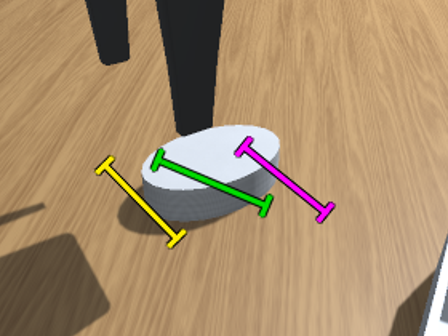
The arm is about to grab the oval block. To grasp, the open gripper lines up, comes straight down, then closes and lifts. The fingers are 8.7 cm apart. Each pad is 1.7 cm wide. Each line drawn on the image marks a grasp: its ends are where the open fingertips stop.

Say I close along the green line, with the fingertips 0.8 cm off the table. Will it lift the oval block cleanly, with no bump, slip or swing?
Yes
